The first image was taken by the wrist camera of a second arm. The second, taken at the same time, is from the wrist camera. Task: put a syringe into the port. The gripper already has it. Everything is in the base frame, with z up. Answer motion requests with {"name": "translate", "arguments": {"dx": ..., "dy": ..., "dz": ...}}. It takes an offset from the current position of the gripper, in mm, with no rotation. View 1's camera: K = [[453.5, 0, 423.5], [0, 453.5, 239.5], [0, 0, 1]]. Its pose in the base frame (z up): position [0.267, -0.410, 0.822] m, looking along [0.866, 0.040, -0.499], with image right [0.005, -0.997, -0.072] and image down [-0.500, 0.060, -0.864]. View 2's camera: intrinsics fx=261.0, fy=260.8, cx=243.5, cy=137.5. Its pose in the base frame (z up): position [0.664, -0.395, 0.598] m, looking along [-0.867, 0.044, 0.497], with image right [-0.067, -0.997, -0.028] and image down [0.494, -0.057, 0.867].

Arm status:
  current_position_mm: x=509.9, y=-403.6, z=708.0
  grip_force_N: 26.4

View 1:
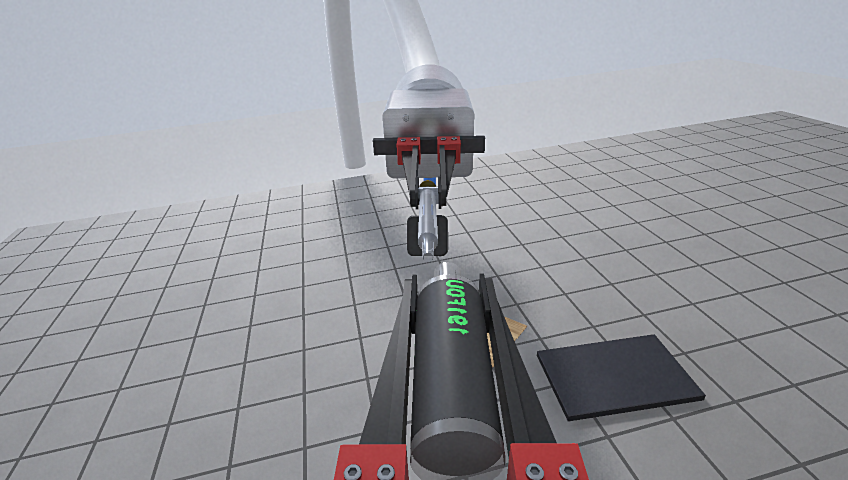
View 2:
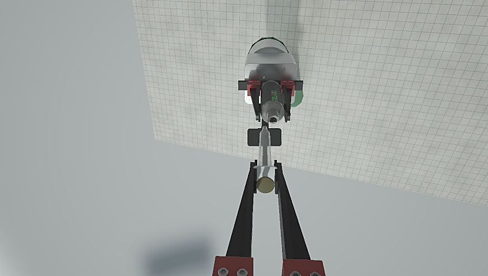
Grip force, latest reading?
26.4 N

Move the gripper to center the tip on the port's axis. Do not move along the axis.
{"name": "translate", "arguments": {"dx": 0.0, "dy": -7.9, "dz": -7.1}}
